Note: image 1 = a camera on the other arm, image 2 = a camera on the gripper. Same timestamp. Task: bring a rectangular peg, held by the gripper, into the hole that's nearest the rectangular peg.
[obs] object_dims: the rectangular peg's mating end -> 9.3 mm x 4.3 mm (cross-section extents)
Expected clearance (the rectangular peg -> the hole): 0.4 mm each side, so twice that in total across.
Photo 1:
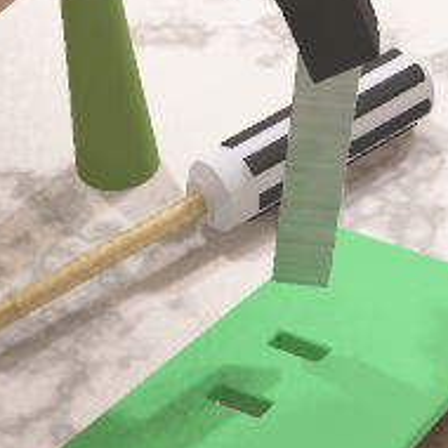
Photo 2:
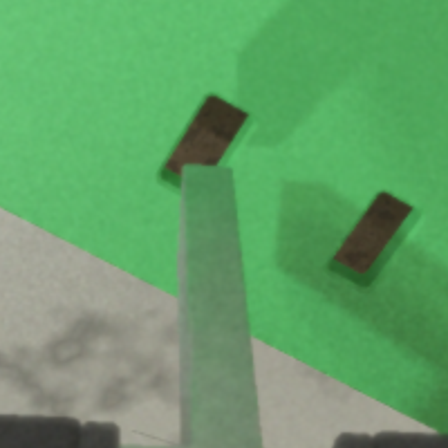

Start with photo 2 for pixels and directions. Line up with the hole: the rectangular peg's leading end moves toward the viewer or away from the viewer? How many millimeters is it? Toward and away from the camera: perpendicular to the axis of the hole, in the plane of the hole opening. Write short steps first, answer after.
Photo 2: leading end at (204, 213), hole at (206, 149)
Photo 1: leading end at (300, 278), hole at (298, 345)
Let g be the gap along the axis, d the offset away from photo 2's camera, and s the offset to the right in photo 2
s ≈ -0.2 mm
In photo 2 it looks 5.6 mm out along the axis: 0.4 g + 0.92 d = 5.6
In photo 1 it looks 10.7 mm out along the axis: 0.85 g - 0.05 d - 0.52 s = 10.7
Solving: g = 12.5 mm, d = 0.7 mm
So: toward, 0.7 mm
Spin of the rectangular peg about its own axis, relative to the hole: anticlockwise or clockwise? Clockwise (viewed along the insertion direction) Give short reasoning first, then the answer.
Across its leading end, its midline runs from (179, 212) to (228, 215)
Matched to the hole, that would run from (183, 202) to (225, 224)
So it's rolled about 27° anticlockwise
So: anticlockwise
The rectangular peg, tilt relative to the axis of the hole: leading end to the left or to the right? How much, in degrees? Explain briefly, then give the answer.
Leading end at (204, 213)
30 mm back along its center line: (214, 389)
If it were straight, that would be at (205, 399)
The difference has a component of 9.5 px to the right
At about 14.11 px/mm, that's 9.5 / 14.11 = 0.7 mm
Its back end leans asin(0.7 / 30) = 1° that way, so its leading end points to the left
So: left, 1°
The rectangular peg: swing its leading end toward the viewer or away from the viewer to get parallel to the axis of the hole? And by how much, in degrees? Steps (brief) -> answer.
If it were straight, the rectangular peg would be seen about 26° from end-on
It's seen about 24° from end-on
Its back end leans 26 - 24 = 2° toward the viewer, so its leading end points away from the viewer
So: toward, 2°
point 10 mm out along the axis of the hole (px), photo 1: (303, 292)
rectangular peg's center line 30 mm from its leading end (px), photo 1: (324, 96)
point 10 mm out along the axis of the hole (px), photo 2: (206, 194)
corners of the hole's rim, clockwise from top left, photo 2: (210, 93), (256, 119), (202, 203), (157, 179)
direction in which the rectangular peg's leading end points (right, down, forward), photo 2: [-0.04, -0.53, 0.85]
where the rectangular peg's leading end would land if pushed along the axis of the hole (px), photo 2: (203, 157)
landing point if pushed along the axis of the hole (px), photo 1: (293, 344)
